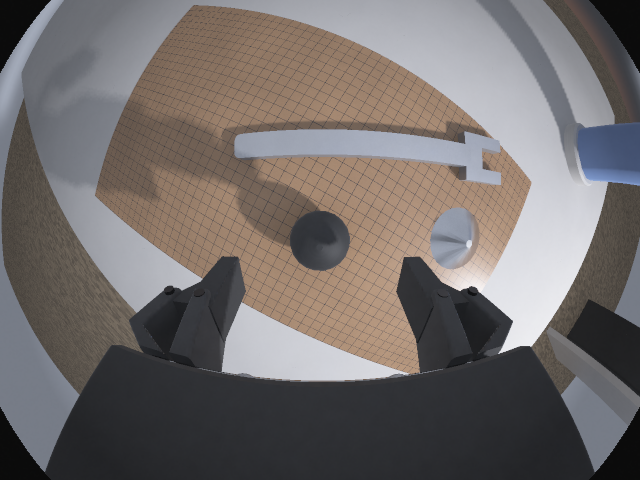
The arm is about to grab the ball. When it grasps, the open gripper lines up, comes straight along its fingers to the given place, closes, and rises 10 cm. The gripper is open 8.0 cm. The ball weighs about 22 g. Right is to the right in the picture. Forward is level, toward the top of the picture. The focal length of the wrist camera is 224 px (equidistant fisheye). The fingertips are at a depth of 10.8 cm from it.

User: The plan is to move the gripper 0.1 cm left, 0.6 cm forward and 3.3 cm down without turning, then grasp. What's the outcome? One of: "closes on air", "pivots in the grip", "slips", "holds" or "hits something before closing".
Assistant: slips
